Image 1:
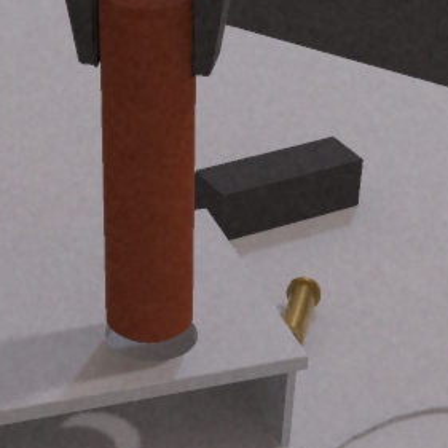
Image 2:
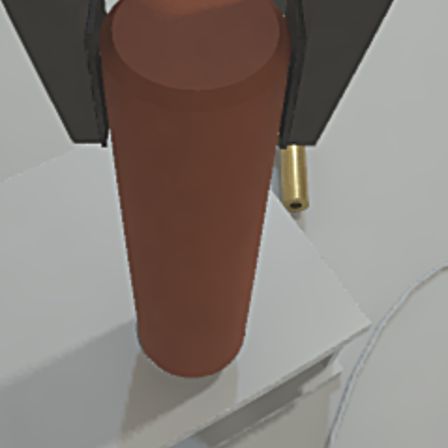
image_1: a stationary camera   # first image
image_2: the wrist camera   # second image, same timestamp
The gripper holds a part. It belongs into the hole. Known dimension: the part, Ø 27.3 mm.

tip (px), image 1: (149, 321)
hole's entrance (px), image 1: (151, 333)
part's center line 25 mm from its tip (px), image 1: (149, 254)
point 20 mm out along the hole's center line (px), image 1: (153, 281)
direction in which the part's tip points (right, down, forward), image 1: [-0.01, 0.84, 0.55]
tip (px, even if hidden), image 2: (191, 331)
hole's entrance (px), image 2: (190, 327)
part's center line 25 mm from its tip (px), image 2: (192, 290)
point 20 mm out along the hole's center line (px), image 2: (193, 296)
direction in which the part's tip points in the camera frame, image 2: [-0.02, 0.59, 0.81]
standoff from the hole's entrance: 7.4 mm
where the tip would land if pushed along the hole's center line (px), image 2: (190, 341)
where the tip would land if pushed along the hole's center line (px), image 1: (148, 341)

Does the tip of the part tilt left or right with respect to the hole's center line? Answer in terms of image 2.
right

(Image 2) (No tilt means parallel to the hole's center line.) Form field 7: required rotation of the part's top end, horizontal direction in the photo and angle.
Right, 1.9°

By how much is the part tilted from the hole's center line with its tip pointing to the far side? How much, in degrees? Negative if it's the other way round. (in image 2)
0.0

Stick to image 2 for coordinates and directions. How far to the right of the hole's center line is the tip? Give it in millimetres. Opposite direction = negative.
0.4

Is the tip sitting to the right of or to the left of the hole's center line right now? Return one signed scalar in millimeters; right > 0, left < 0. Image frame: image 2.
0.4

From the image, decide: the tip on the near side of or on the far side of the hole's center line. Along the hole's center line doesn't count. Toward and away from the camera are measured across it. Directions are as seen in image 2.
near side

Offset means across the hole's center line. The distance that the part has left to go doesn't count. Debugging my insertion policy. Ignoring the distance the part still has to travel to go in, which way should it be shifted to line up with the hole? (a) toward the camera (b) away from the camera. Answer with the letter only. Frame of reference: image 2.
b
